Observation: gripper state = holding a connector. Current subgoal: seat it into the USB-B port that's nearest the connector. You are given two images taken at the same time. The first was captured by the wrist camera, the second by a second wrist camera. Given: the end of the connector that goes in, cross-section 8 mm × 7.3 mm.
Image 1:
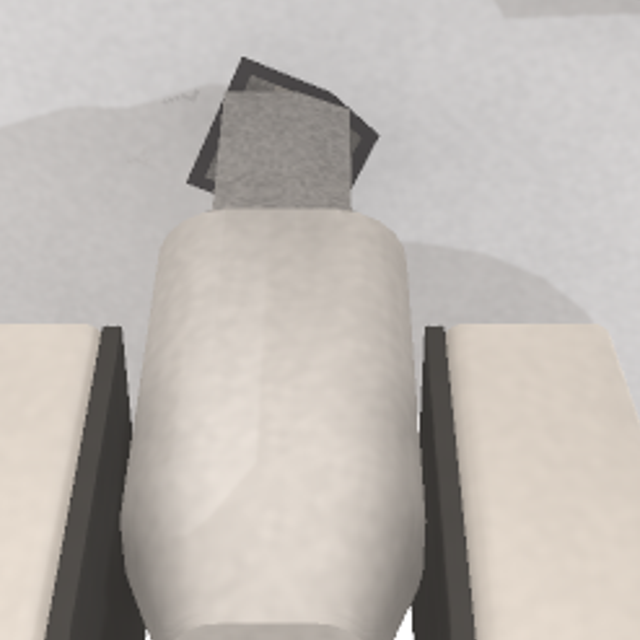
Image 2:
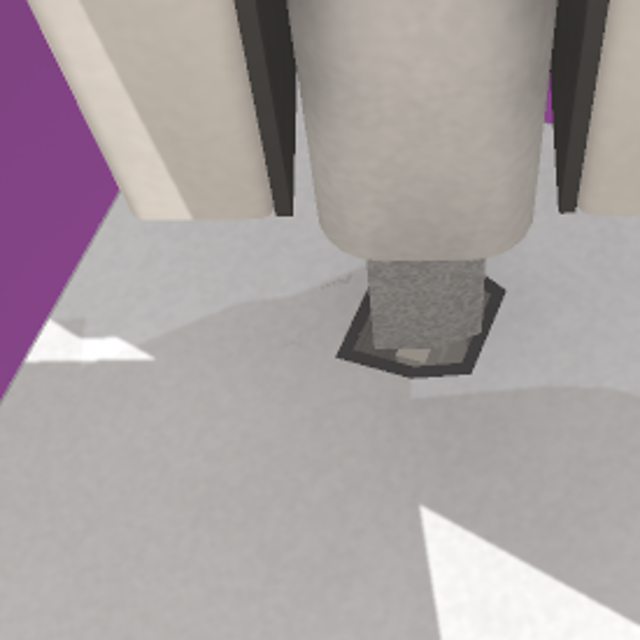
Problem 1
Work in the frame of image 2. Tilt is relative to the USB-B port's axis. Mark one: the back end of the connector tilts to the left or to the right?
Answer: right
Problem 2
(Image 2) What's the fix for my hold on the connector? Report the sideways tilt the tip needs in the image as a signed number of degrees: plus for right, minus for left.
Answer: 6°
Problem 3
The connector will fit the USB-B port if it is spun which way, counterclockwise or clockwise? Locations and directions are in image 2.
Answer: clockwise
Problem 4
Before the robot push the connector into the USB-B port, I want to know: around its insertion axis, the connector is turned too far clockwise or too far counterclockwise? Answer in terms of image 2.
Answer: Too far counterclockwise
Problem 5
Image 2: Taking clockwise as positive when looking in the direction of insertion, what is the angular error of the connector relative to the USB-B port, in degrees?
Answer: -22°
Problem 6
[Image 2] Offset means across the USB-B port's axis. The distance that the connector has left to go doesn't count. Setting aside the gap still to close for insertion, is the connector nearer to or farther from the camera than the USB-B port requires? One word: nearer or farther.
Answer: farther
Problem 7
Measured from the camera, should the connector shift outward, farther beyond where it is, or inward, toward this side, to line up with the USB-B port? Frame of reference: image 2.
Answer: Inward
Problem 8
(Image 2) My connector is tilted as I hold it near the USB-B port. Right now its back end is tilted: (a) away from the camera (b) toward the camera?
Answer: b
